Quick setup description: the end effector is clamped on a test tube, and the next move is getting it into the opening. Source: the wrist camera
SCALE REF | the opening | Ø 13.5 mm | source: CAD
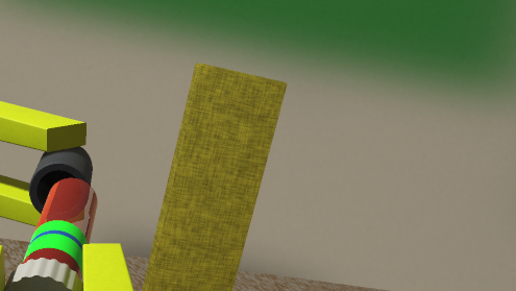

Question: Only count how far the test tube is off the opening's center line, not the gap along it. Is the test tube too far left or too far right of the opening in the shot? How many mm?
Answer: Right, 6.4 mm
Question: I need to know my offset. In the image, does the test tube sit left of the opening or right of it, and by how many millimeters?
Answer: Right of it, 6.4 mm
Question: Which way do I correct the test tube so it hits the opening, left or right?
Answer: left
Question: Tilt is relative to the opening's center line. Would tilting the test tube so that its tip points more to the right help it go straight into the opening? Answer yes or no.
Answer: no
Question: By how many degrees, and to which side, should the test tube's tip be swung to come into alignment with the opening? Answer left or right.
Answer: 3 degrees, left
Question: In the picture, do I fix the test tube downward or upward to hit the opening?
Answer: Fix it downward in the picture.
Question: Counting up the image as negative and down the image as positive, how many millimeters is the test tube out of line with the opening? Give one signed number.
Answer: -7.6 mm
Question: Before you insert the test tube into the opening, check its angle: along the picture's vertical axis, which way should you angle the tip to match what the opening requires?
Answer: Down
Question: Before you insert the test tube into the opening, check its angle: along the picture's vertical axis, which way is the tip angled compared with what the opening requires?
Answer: Up
